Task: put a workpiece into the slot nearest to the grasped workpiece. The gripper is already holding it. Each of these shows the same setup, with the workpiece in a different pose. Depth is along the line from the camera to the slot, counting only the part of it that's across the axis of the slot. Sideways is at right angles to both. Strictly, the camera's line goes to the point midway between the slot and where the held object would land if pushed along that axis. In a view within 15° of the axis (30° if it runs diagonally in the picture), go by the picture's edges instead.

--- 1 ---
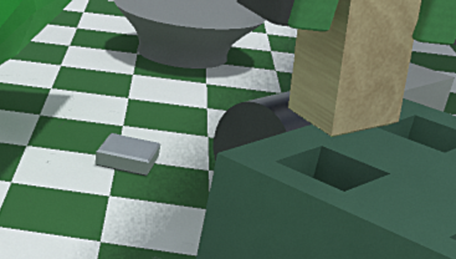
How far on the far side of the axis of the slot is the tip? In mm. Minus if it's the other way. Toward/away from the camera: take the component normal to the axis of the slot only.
-3

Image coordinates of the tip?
(341, 117)

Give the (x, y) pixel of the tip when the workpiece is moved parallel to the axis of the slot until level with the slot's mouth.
(326, 172)

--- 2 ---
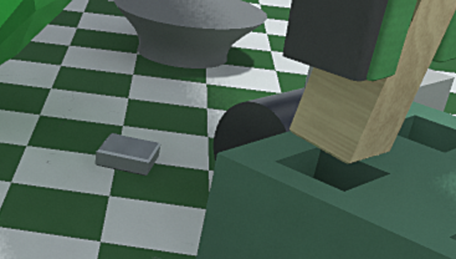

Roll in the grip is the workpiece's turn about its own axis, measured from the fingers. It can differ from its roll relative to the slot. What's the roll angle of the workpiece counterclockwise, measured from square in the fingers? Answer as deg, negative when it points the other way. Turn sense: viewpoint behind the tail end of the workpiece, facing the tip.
0

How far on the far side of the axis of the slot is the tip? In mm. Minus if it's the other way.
0

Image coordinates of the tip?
(338, 143)

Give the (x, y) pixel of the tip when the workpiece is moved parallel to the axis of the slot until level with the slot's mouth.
(331, 167)

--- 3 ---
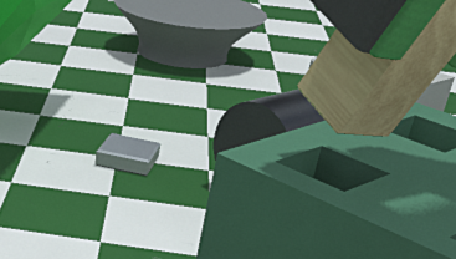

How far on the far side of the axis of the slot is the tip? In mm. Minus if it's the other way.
3

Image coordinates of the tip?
(340, 113)

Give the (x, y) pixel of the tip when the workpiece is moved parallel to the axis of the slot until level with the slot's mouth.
(327, 161)

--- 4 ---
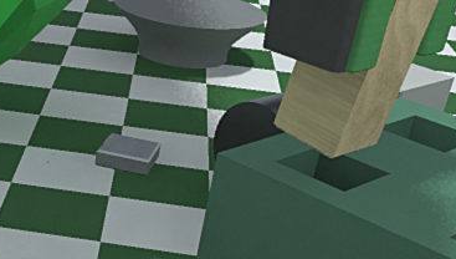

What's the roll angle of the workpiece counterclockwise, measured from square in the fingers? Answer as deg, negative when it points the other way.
0

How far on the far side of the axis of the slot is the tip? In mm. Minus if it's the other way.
-3

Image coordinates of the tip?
(323, 136)

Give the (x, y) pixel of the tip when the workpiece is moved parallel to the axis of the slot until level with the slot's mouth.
(315, 168)

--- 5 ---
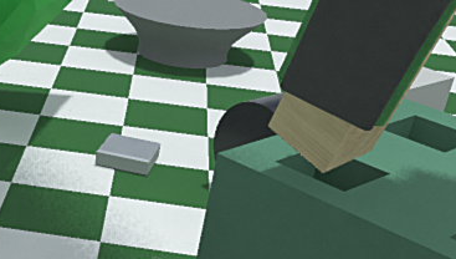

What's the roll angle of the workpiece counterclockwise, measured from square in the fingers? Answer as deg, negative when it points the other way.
-22

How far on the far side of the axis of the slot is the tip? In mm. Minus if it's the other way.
-8

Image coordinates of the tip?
(318, 141)

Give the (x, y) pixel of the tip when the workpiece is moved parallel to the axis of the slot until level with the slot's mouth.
(308, 177)

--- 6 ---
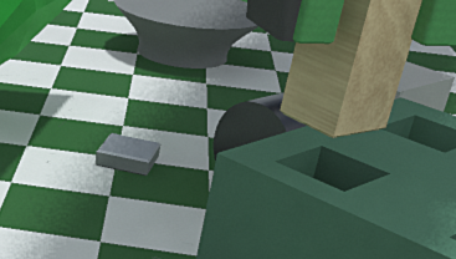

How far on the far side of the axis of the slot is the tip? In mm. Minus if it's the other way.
2

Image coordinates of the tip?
(331, 121)

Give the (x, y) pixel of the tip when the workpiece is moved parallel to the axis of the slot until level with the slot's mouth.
(320, 162)
